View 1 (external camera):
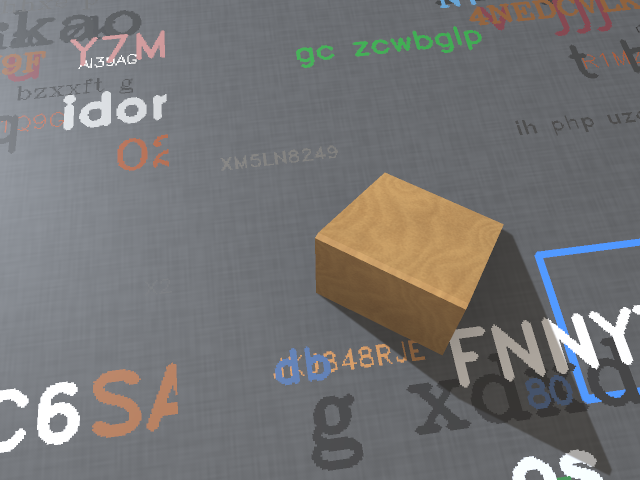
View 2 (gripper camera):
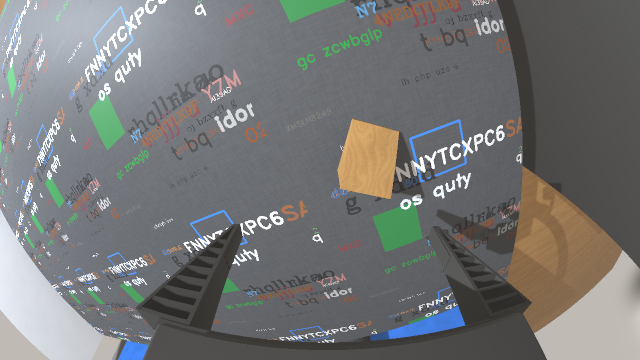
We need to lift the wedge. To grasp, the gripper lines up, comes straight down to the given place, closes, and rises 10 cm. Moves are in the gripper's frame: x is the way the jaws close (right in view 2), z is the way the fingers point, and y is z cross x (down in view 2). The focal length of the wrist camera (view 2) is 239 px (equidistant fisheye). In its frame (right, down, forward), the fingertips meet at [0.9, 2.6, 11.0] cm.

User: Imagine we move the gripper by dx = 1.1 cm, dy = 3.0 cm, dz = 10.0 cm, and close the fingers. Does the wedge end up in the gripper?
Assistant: No

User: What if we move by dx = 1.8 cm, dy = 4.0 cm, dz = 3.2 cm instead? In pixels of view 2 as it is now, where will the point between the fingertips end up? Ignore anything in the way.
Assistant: [358, 248]

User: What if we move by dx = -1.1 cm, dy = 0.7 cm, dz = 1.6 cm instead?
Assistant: [316, 225]

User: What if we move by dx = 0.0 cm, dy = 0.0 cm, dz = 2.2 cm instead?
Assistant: [336, 208]

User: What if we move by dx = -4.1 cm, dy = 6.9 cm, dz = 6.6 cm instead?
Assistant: [281, 245]

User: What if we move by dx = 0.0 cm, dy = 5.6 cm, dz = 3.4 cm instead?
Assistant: [330, 263]

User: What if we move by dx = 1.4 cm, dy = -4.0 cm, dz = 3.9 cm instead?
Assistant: [363, 129]

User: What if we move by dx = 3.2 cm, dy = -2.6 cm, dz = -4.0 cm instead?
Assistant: [453, 248]

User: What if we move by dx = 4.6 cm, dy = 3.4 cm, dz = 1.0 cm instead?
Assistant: [408, 264]
